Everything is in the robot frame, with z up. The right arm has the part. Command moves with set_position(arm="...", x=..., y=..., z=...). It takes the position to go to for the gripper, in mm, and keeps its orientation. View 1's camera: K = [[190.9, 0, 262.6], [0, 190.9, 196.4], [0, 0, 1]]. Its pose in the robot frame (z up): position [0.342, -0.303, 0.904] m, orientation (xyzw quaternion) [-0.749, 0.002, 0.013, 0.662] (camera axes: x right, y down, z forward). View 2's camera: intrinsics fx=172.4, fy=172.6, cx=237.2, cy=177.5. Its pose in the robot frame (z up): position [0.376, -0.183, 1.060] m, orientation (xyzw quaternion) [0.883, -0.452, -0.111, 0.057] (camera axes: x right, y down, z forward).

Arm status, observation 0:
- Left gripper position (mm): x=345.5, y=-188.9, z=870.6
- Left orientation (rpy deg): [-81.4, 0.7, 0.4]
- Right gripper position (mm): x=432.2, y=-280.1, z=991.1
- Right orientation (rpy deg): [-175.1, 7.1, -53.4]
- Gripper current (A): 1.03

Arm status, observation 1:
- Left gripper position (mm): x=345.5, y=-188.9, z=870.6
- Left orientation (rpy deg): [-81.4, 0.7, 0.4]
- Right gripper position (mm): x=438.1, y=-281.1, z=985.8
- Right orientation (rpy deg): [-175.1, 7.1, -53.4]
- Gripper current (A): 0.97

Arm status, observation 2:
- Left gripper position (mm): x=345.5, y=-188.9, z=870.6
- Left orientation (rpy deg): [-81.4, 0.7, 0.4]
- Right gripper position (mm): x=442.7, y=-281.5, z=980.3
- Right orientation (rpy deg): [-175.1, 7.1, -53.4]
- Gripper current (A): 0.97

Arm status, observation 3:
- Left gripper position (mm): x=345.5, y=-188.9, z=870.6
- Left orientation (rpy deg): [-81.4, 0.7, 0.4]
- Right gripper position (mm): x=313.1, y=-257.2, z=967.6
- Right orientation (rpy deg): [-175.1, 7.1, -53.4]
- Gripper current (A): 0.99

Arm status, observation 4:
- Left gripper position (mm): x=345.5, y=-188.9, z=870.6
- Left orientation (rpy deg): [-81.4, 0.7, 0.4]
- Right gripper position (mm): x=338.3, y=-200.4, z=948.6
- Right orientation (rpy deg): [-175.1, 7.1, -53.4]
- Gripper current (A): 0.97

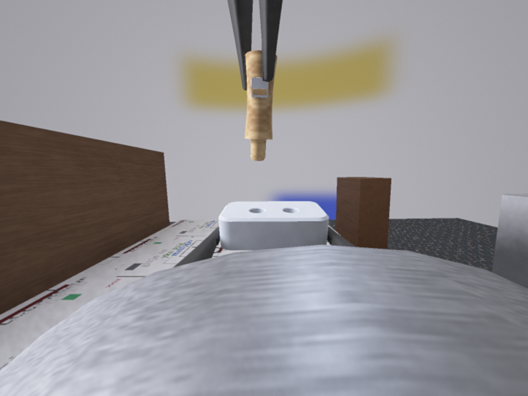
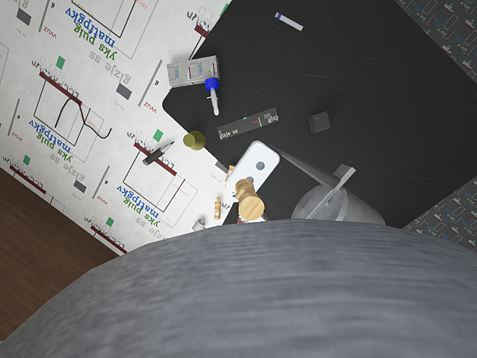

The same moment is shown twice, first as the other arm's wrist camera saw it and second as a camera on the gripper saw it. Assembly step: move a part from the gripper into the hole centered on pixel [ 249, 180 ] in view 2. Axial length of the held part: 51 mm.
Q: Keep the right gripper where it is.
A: set_position(arm="right", x=338.3, y=-200.4, z=948.6)
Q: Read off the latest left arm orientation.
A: [-81.4, 0.7, 0.4]
